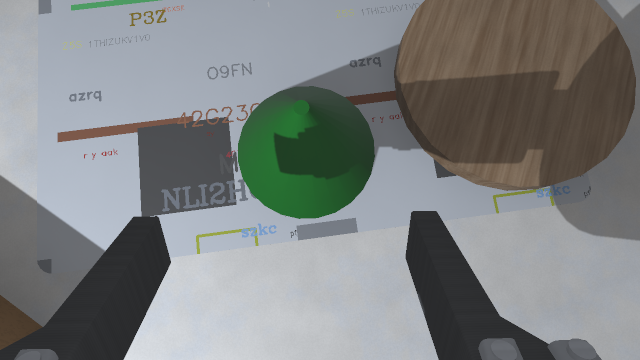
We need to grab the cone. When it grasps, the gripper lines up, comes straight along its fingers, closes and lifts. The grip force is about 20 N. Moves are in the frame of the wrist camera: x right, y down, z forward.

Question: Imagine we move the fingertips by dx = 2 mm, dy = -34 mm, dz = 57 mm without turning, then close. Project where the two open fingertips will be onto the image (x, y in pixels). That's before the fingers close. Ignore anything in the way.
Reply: (218, 151) and (383, 148)

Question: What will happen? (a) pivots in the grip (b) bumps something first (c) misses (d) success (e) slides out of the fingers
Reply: e

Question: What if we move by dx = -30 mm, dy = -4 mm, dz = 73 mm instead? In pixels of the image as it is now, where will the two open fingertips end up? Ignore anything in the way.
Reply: (166, 209) and (318, 206)

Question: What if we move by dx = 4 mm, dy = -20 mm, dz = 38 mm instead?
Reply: (212, 180) and (396, 176)
